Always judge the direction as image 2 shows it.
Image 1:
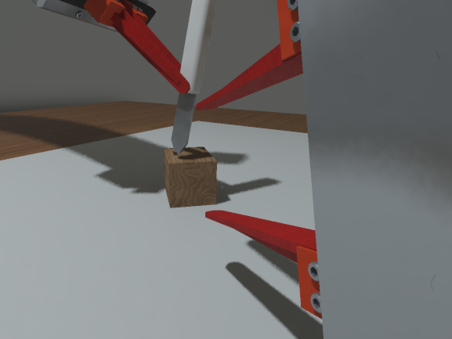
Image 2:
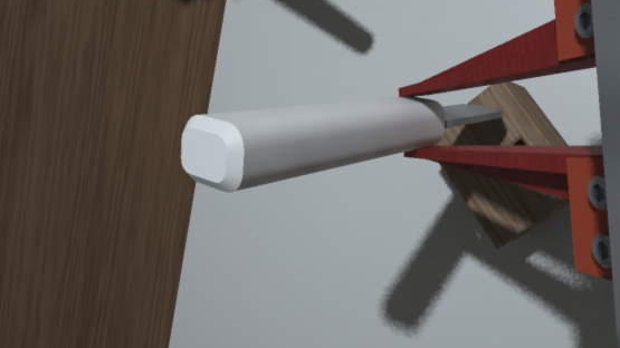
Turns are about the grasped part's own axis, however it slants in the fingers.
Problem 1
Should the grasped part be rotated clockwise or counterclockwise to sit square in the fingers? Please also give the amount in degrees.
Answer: 14° counterclockwise
